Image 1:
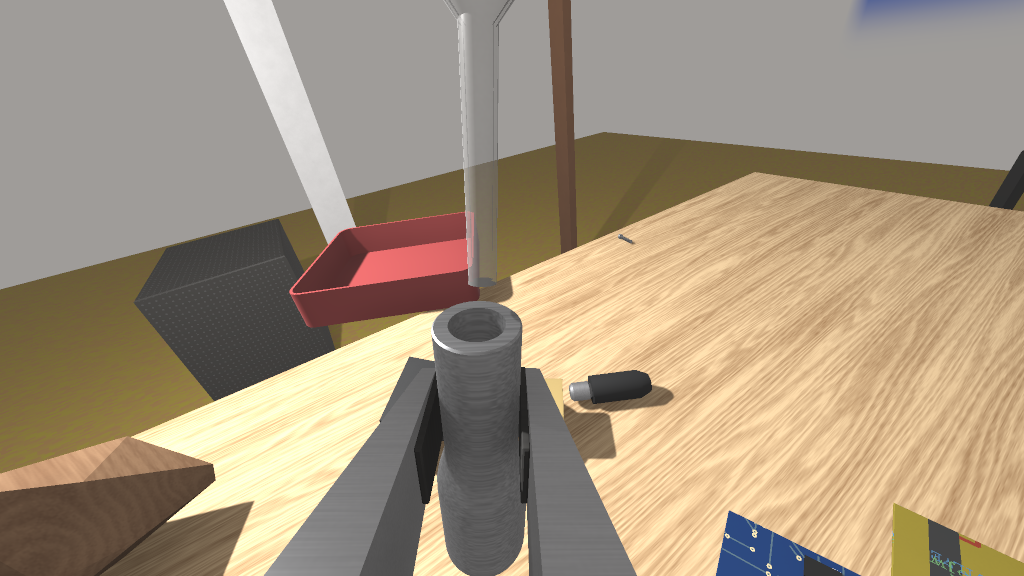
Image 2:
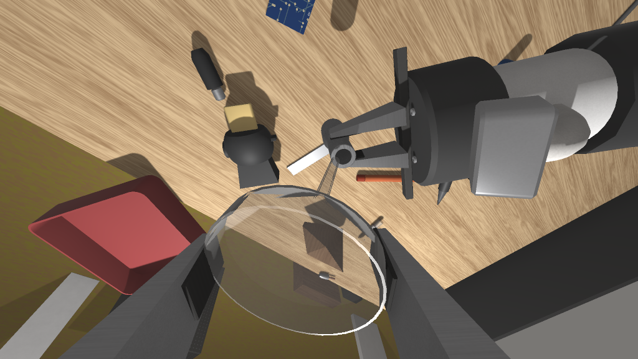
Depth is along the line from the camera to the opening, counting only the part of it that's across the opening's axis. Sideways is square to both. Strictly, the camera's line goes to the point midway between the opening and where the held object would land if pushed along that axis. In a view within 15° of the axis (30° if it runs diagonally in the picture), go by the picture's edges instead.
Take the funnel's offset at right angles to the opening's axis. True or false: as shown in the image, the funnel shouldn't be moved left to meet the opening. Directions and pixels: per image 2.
True

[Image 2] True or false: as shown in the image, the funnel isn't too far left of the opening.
False

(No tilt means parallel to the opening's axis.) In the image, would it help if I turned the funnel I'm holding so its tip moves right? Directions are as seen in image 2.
No

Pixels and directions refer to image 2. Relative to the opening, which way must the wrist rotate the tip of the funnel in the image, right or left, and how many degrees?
Left, 15 degrees

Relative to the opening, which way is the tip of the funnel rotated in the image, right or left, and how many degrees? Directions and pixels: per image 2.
Right, 15 degrees
